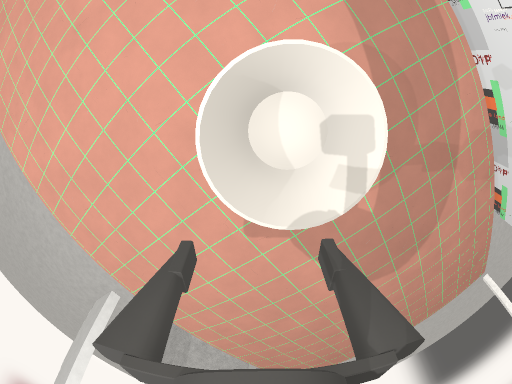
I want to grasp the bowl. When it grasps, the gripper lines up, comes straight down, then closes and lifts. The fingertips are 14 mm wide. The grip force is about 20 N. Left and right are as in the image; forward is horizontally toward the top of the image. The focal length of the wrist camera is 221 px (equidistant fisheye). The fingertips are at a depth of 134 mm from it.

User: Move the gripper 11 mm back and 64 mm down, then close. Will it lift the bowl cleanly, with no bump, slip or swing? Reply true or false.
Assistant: false

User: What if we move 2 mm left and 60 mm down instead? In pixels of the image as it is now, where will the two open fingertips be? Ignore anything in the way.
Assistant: [208, 206] and [299, 205]

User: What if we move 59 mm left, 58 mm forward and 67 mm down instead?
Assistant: [142, 142] and [231, 136]

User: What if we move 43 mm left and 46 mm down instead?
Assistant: [160, 213] and [252, 213]

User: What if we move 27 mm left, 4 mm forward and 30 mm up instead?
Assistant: [139, 276] and [283, 282]
